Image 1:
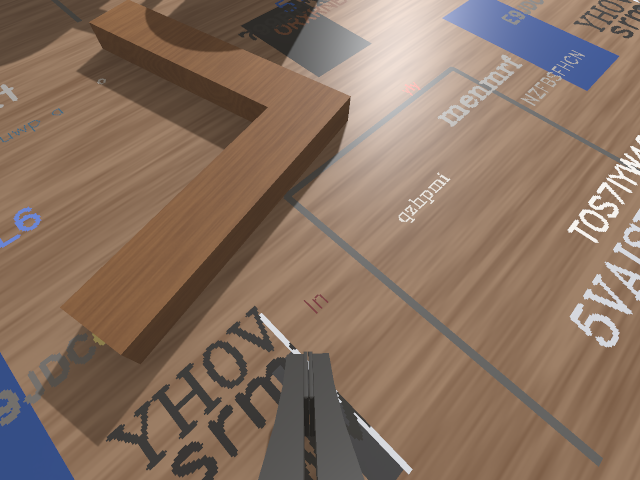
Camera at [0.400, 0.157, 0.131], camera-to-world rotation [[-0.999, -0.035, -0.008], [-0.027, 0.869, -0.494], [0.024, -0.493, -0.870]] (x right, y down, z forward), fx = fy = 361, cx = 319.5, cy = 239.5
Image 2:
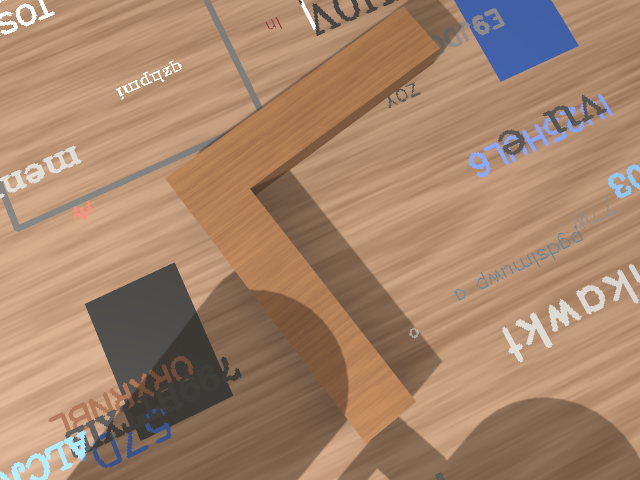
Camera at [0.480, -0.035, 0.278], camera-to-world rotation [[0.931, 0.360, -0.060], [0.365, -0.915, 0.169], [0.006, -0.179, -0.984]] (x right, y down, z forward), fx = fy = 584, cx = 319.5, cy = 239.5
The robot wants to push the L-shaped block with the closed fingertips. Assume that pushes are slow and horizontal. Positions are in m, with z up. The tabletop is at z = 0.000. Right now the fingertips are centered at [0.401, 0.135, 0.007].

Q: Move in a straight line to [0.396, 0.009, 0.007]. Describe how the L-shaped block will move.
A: It slides, and turns counterclockwise by about 10° (seen from above).
